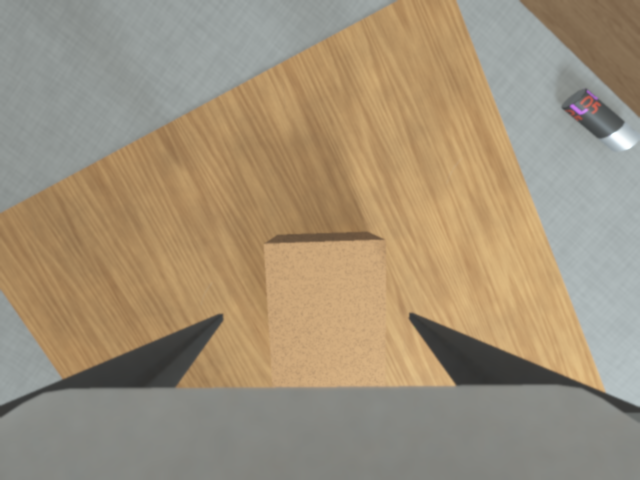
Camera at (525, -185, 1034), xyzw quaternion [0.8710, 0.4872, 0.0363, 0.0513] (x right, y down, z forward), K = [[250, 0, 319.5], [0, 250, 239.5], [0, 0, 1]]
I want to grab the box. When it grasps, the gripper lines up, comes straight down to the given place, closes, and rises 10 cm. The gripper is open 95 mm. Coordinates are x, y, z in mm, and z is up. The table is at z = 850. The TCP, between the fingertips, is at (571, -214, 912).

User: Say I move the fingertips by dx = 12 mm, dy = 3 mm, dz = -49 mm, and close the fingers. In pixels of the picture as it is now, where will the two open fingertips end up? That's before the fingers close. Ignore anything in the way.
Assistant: (262, 298) and (395, 297)

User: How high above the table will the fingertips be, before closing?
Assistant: 13 mm

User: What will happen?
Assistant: It's held firmly, and lifts cleanly.

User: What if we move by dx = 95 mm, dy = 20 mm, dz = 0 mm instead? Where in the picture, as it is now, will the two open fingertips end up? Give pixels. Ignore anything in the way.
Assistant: (351, 438) and (522, 436)

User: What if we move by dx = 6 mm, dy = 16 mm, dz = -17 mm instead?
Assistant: (263, 298) and (426, 298)

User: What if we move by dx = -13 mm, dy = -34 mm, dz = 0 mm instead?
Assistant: (154, 329) and (340, 328)

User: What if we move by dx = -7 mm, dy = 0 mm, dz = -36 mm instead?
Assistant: (238, 284) and (383, 284)

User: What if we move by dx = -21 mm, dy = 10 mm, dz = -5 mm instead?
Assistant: (221, 270) and (403, 269)
